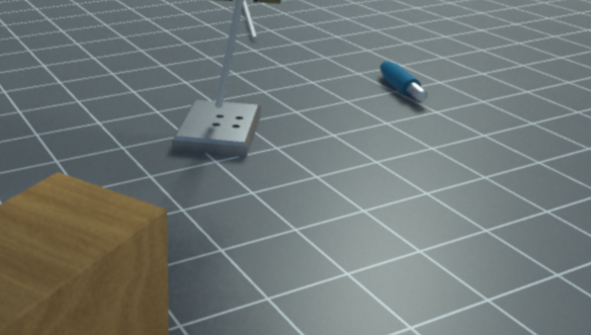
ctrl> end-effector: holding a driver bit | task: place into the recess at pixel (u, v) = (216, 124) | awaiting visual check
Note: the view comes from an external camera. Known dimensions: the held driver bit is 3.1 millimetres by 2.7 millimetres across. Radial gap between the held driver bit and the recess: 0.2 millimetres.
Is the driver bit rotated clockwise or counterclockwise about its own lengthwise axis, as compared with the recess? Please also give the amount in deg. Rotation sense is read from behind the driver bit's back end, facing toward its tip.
Hard to tell from this view: somewhere between 23° clockwise and 36° counterclockwise. A closer look or another angle would help.

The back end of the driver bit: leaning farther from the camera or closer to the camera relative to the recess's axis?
closer

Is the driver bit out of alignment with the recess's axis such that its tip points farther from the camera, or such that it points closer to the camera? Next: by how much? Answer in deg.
14° farther

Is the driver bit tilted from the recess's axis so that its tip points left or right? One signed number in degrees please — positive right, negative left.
-8

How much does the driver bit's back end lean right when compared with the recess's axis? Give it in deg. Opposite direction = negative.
8

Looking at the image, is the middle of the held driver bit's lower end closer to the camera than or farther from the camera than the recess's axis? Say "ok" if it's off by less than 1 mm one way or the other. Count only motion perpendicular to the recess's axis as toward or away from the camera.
farther

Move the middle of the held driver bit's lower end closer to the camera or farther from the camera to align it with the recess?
closer

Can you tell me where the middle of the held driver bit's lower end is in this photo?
(218, 106)

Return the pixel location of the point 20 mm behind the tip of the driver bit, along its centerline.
(227, 63)

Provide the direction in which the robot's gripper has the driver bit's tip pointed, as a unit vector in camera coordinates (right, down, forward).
[-0.12, 0.75, 0.65]

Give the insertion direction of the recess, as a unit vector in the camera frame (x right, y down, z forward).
[0.01, 0.89, 0.45]

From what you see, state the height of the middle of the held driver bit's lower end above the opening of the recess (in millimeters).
6.3

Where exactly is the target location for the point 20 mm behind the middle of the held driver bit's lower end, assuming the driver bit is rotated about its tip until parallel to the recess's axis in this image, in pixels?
(219, 57)

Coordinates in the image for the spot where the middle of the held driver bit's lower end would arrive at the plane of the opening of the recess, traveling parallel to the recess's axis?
(218, 120)
